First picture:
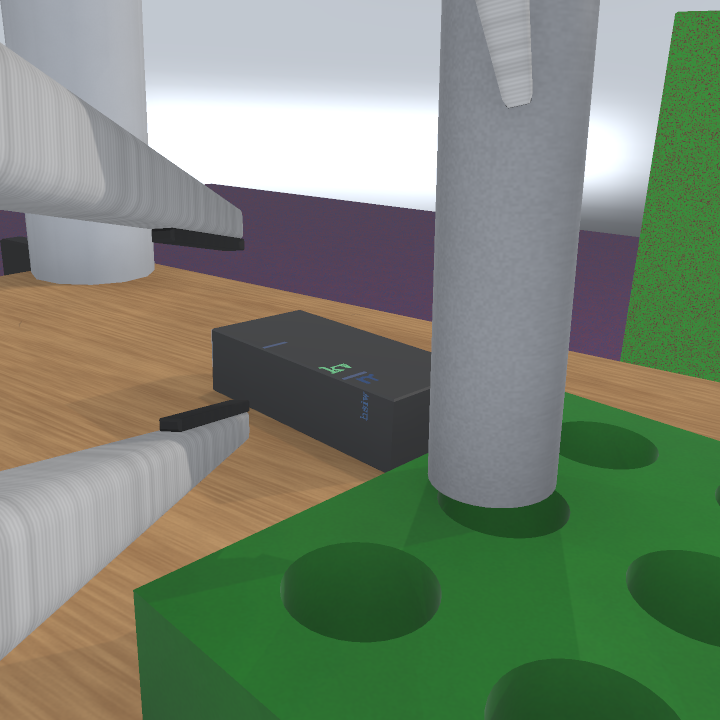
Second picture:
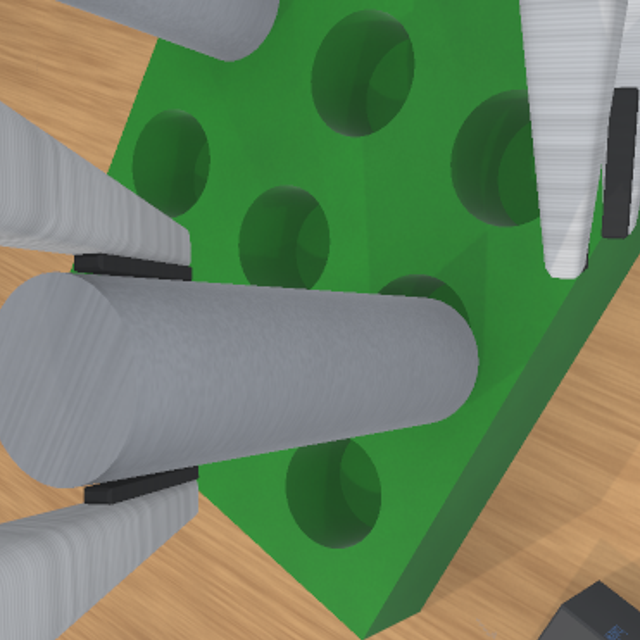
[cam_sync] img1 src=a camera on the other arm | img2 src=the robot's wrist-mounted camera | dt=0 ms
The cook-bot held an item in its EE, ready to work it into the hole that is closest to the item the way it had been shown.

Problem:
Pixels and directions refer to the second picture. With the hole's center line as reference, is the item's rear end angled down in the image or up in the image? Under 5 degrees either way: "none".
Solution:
none
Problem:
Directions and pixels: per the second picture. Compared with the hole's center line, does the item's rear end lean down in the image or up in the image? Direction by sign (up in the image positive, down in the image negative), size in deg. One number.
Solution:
0
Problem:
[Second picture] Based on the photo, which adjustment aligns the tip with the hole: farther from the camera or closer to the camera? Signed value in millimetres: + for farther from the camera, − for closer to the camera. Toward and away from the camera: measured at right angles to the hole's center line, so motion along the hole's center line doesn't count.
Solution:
3
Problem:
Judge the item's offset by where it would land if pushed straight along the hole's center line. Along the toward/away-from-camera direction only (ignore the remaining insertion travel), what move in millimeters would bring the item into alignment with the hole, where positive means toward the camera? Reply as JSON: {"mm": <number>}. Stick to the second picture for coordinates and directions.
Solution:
{"mm": -3}
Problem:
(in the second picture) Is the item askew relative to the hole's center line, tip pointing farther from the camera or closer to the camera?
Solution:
farther
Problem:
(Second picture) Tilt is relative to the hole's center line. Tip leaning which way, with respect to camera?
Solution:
Away from the camera.
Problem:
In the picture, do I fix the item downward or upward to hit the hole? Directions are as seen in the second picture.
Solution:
Fix it upward in the picture.
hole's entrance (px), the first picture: (502, 502)
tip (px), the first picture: (491, 476)
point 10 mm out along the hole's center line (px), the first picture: (507, 460)
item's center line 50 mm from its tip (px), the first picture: (504, 255)
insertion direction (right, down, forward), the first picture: [-0.04, 0.94, 0.33]
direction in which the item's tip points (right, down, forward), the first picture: [0.00, 0.95, 0.32]
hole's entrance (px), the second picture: (414, 336)
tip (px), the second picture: (420, 361)
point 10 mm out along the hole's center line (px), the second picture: (392, 337)
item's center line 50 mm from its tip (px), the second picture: (295, 367)
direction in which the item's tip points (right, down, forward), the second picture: [0.52, -0.07, 0.85]
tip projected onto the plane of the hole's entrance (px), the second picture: (426, 360)
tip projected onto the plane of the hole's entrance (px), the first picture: (490, 488)
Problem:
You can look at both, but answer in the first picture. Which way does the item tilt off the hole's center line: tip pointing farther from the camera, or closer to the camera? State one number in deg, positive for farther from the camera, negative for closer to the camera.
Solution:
0
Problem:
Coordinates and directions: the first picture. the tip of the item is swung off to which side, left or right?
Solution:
right
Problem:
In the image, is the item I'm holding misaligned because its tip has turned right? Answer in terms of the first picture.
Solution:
Yes
